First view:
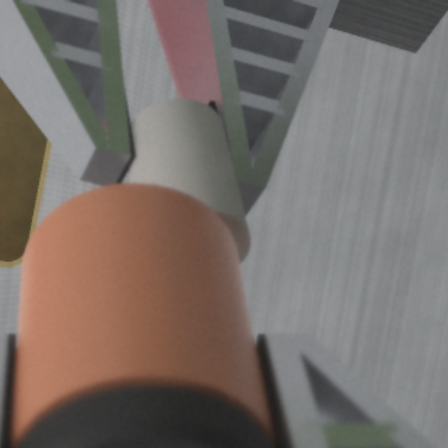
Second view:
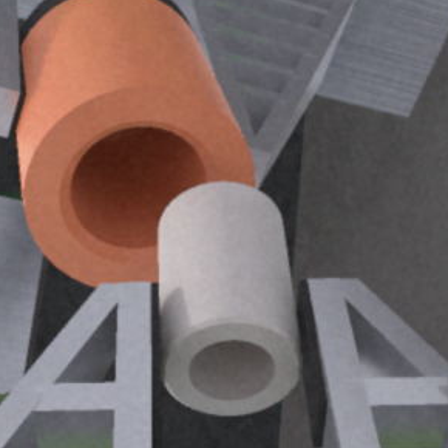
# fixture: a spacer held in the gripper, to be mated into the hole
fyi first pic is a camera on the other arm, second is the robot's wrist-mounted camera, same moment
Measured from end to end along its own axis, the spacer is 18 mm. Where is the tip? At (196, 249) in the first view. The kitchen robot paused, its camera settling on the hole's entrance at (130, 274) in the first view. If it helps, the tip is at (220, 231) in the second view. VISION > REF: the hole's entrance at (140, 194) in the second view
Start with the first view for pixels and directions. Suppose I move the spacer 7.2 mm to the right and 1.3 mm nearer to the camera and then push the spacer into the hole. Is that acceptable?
No. That move goes the wrong way. Tilt the spacer's rear end 3 degrees to the right and 11 degrees further from the camera, pivoting on its tip. Move the spacer 7.2 mm to the left and 1.3 mm nearer to the camera. Then push it straight in.
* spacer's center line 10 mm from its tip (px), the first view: (183, 185)
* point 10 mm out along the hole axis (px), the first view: (126, 218)
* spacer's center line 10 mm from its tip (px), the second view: (226, 303)
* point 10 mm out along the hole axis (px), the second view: (155, 248)
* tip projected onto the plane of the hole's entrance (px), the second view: (211, 208)
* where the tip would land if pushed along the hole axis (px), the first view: (200, 276)
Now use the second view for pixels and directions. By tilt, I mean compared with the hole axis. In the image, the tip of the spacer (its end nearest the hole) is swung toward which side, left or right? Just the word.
right
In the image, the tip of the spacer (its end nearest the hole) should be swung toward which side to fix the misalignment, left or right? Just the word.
left
